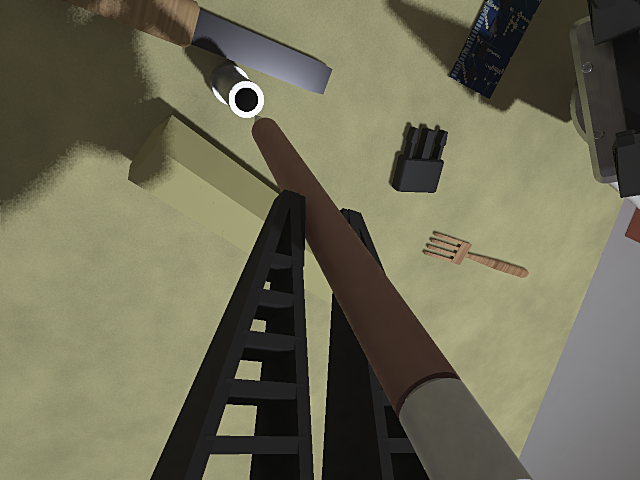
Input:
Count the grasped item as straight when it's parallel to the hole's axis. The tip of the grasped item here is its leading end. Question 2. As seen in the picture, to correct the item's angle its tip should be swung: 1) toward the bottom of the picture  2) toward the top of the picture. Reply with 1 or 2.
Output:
1
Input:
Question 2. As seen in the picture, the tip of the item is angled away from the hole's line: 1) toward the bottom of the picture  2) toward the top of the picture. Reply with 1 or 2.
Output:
2
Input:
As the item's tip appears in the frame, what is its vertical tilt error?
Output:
Tip tilted up
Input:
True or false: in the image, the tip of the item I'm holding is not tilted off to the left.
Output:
True
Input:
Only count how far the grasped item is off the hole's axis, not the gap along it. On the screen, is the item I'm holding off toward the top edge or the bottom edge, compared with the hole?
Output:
bottom
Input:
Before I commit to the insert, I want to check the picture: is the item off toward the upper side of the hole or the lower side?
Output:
It's off toward the lower side in the picture.
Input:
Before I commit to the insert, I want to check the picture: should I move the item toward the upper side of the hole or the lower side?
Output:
Move it toward the upper side in the picture.
